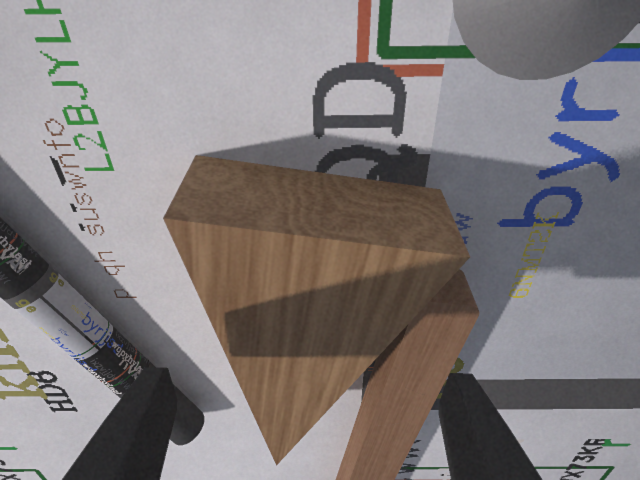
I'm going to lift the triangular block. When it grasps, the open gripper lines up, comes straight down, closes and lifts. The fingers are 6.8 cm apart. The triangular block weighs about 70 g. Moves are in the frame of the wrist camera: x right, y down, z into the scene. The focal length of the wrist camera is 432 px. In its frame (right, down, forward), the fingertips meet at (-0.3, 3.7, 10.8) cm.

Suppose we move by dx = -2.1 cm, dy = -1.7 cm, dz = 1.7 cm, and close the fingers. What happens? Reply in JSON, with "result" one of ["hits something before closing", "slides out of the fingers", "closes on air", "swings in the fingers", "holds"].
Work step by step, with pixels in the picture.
Open fingertips: (119, 305) and (353, 310)
Their height above the table: 2.0 cm
Way in: a finger hits the triangular block at (357, 322).
Answer: {"result": "hits something before closing"}

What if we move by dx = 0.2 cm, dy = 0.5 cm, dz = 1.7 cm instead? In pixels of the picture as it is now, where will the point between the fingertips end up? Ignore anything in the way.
(316, 383)

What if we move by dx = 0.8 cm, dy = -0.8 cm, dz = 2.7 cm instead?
(338, 334)
